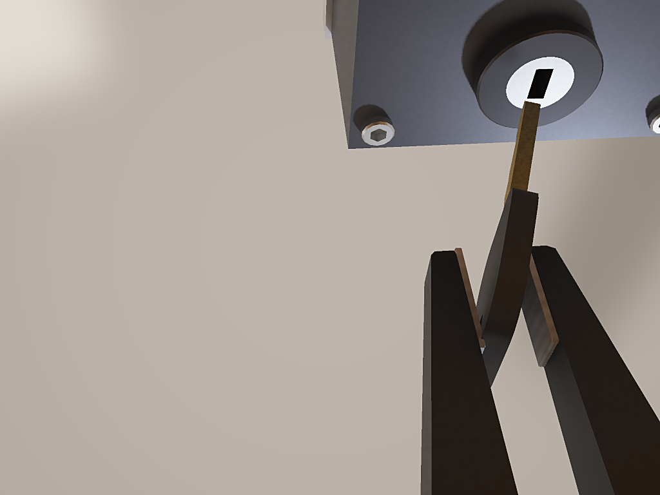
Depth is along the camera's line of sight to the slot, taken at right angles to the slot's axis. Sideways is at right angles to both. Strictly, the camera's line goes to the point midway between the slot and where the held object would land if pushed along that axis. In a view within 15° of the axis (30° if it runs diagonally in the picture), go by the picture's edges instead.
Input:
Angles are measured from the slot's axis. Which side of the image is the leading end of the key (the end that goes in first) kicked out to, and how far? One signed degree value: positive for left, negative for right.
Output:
-18°

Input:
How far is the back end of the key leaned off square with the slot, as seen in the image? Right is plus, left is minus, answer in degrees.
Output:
-18°

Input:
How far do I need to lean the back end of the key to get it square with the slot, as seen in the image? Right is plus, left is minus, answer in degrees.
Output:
18°

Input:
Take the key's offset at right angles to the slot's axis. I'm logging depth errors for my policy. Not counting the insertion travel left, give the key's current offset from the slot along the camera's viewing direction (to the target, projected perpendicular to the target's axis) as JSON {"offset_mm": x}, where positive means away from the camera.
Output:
{"offset_mm": -2.3}

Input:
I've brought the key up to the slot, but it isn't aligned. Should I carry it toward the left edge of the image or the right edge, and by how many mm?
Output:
The right edge, 2.9 mm

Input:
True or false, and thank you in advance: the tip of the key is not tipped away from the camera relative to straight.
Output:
False
